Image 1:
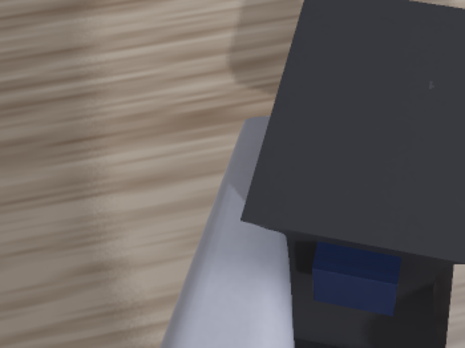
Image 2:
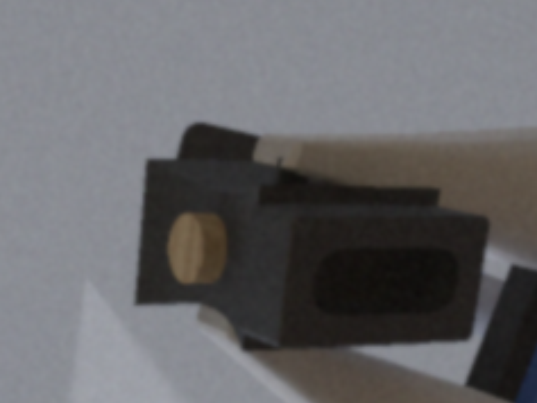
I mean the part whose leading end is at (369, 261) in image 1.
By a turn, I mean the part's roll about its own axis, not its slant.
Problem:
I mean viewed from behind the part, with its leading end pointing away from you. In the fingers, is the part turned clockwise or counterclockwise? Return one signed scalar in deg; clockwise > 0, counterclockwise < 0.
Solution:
16.6

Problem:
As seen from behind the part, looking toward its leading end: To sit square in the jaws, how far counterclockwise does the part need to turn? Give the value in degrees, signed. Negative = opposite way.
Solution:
16.6

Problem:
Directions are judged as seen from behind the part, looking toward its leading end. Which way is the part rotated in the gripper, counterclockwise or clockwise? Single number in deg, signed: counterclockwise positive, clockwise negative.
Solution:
-16.6

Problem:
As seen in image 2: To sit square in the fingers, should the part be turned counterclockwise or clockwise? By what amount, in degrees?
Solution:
16.6 deg clockwise
